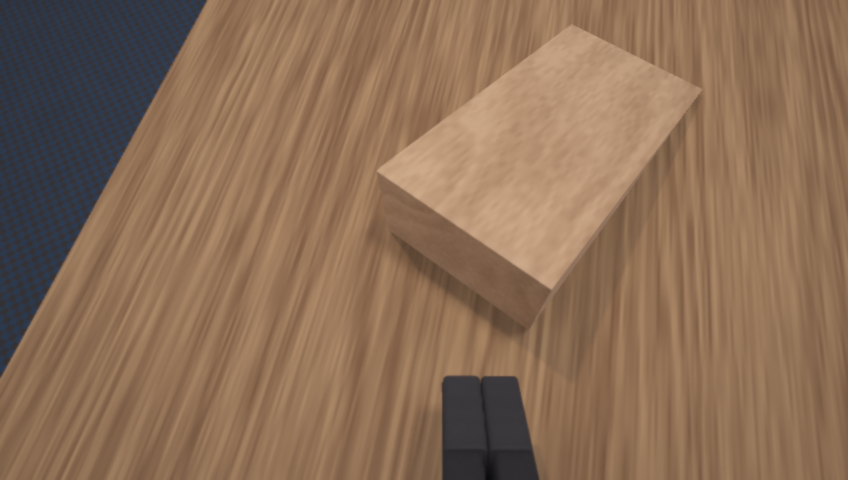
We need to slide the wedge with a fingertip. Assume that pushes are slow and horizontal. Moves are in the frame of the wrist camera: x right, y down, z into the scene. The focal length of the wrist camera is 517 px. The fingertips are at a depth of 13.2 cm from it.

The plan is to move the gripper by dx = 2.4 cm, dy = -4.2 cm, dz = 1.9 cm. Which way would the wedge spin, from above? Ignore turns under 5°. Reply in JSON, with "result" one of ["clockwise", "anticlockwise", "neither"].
{"result": "anticlockwise"}
